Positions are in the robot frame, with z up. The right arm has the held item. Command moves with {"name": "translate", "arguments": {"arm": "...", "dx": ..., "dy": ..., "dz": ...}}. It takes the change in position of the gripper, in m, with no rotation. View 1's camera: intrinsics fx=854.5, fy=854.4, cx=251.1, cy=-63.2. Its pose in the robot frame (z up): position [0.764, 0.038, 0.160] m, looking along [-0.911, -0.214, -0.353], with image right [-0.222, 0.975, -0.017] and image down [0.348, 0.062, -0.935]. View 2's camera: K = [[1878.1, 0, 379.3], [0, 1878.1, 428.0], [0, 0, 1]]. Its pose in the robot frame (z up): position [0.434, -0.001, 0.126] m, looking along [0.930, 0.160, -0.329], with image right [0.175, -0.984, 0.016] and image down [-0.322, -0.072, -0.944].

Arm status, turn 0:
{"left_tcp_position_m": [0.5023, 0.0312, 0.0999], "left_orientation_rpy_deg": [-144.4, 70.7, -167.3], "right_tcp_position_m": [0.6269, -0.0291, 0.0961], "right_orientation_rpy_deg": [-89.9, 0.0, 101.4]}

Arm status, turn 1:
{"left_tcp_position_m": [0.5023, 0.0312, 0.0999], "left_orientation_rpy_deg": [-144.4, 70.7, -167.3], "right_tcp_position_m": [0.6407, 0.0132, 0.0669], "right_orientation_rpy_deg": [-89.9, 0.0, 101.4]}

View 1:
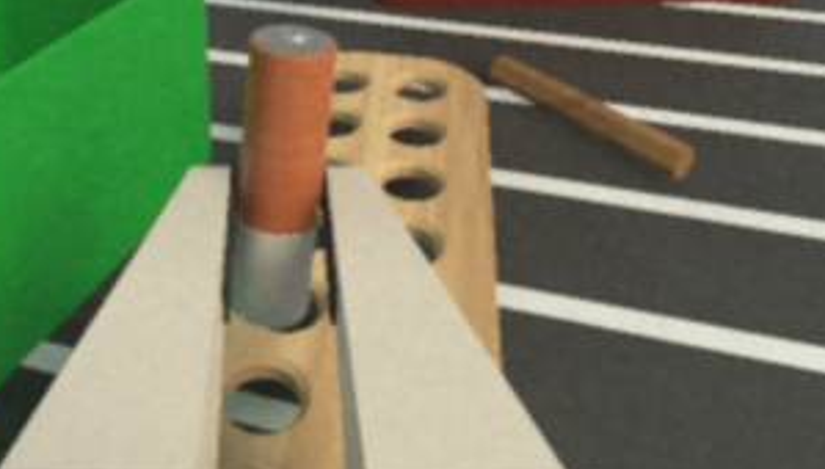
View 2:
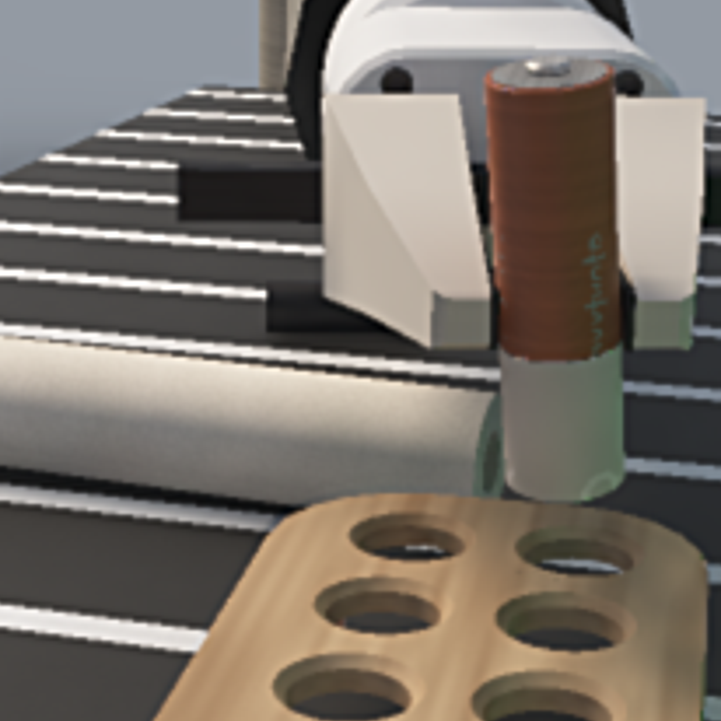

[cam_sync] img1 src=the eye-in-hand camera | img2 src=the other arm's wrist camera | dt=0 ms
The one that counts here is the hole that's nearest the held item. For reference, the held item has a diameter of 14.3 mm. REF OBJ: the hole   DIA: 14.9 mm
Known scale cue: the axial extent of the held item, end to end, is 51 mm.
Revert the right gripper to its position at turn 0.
{"name": "translate", "arguments": {"arm": "right", "dx": -0.0138, "dy": -0.0423, "dz": 0.0292}}
